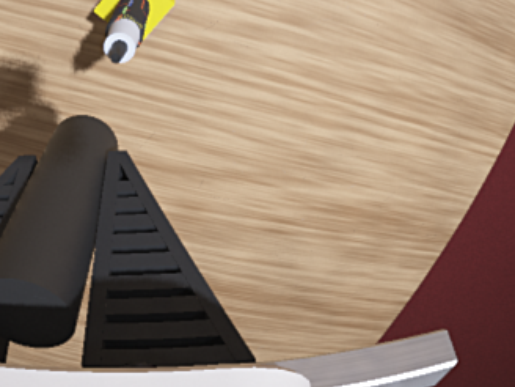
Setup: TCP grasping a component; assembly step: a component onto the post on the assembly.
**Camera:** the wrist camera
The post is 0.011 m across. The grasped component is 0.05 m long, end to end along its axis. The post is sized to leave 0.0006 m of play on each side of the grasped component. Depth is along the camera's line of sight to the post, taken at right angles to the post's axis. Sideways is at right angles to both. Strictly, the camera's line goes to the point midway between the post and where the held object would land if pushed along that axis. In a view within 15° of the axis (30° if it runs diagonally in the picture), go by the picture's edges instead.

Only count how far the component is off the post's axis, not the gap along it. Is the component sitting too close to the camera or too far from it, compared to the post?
Too far

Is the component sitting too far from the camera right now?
Yes

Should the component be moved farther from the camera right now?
No
